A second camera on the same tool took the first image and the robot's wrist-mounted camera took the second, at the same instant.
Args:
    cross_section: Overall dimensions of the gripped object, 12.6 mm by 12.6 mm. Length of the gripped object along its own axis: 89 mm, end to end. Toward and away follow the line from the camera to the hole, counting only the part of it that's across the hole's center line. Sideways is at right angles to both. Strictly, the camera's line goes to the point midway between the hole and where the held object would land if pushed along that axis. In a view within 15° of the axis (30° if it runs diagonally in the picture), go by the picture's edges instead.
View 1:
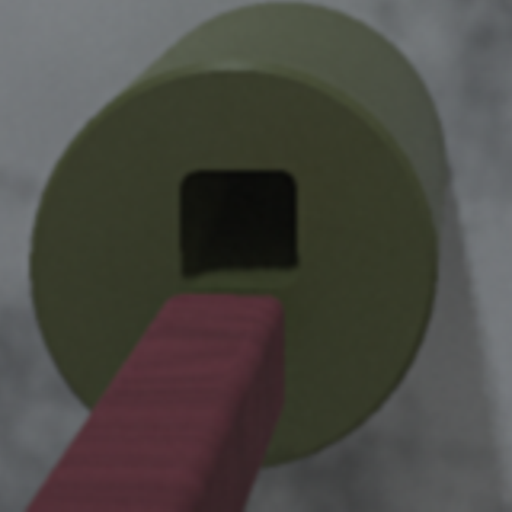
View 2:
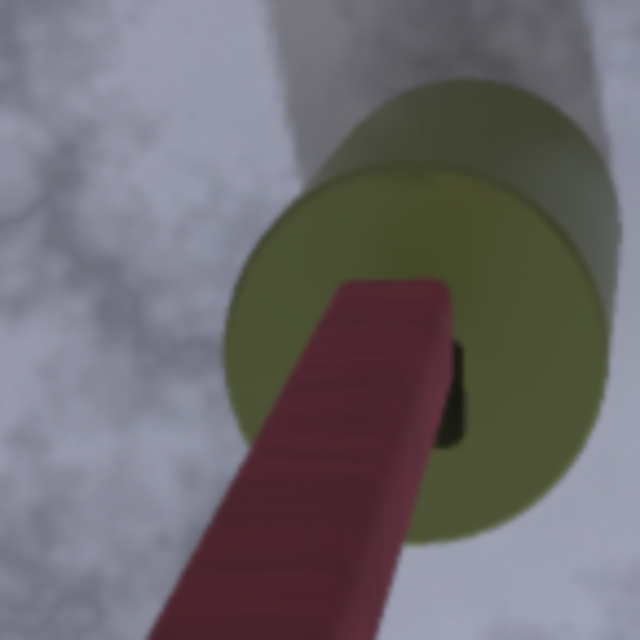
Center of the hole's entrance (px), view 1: (238, 228)
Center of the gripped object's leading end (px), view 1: (223, 357)
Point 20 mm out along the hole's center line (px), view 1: (206, 289)
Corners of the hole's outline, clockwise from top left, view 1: (179, 170), (297, 168), (298, 287), (180, 289)
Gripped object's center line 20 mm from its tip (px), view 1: (181, 438)
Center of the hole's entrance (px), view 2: (408, 392)
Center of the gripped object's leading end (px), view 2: (393, 337)
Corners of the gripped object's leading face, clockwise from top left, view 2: (334, 279), (451, 278), (451, 394), (335, 395)
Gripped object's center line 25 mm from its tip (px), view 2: (348, 446)
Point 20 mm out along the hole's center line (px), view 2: (374, 476)
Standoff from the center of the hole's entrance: 9.9 mm
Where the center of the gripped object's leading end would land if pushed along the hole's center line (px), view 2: (409, 303)
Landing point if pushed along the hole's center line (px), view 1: (237, 323)
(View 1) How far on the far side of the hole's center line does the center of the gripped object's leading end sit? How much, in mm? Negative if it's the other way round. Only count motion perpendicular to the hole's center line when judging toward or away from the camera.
9.3
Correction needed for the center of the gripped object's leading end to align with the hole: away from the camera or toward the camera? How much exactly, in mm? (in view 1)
9.3 mm toward
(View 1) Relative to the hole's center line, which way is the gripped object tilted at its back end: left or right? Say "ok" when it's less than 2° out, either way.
ok
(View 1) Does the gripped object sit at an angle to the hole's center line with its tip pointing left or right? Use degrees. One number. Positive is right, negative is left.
1.5
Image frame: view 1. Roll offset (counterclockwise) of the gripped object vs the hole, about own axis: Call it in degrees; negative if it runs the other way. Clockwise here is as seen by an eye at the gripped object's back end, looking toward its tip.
-0.8
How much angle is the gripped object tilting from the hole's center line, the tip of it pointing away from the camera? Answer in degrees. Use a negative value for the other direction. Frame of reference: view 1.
0.1
